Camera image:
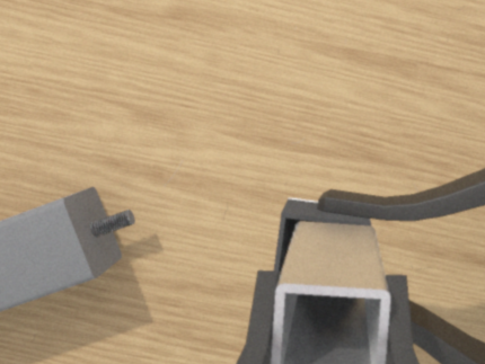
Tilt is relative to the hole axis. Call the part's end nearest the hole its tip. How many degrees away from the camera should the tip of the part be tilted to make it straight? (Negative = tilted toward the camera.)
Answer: 2°
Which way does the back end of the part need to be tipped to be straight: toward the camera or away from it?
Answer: The back end needs to be tipped toward the camera.
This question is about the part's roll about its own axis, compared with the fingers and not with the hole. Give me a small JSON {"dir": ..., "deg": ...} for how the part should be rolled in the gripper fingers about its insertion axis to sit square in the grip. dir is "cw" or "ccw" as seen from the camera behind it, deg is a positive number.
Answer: {"dir": "ccw", "deg": 2}
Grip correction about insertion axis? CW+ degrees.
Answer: -2°
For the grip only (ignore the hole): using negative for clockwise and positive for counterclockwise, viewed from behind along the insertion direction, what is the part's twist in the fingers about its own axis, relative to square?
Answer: -2°
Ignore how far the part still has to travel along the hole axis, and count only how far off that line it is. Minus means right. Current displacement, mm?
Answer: -3.3 mm
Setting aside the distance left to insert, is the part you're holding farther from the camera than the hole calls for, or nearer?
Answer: Nearer
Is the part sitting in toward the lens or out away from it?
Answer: in
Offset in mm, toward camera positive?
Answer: 1.0 mm
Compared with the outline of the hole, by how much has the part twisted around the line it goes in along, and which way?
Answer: Anticlockwise, 4°.
